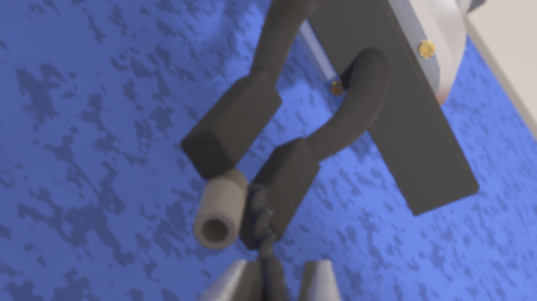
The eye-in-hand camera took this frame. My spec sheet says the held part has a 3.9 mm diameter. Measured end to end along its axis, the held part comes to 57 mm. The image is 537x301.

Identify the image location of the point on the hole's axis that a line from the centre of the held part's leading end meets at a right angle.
(214, 231)

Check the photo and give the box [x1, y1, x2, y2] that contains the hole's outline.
[201, 218, 228, 243]

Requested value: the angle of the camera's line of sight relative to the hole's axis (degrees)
26

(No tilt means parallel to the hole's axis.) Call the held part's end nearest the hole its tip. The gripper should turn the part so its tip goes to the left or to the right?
So the tip goes to the right.

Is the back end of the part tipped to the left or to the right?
right

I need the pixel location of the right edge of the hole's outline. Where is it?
(228, 234)

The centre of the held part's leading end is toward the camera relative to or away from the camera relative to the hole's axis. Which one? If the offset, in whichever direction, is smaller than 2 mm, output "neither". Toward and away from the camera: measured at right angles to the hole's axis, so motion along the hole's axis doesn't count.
toward

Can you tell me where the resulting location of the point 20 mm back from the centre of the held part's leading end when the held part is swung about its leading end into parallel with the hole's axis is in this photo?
(247, 236)

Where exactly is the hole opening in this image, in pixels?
(214, 231)

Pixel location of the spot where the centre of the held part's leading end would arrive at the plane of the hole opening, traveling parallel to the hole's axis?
(257, 187)

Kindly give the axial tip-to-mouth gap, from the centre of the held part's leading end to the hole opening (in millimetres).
0

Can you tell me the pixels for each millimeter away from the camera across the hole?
5.0

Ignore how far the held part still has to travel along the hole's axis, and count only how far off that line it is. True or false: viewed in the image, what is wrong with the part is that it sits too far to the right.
True

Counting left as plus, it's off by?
-5 mm

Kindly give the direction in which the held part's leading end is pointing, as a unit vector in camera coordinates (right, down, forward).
[-0.20, -0.47, 0.86]

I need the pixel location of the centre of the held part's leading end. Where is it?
(257, 188)

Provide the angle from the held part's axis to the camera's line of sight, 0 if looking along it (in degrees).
22

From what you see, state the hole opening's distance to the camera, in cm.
17.3 cm

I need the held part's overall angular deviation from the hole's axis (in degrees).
8
